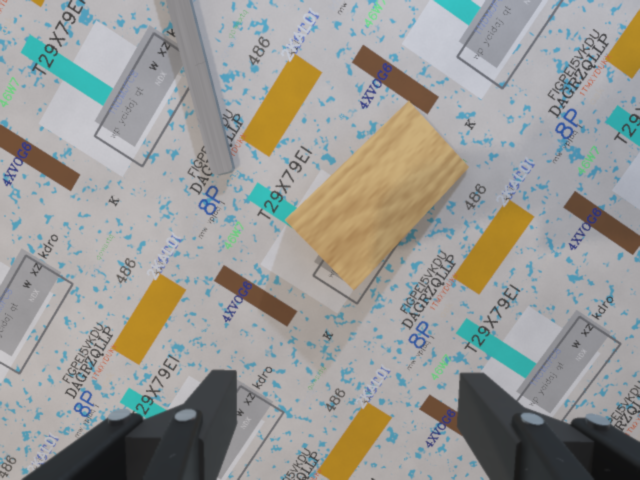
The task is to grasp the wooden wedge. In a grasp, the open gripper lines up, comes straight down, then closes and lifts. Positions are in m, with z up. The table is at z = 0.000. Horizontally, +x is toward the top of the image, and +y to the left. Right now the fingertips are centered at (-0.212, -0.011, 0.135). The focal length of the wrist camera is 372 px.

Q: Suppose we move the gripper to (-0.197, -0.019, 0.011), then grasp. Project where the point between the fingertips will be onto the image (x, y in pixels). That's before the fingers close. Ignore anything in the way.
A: (344, 274)

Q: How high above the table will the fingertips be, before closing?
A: 0.011 m

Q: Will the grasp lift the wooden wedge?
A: No.
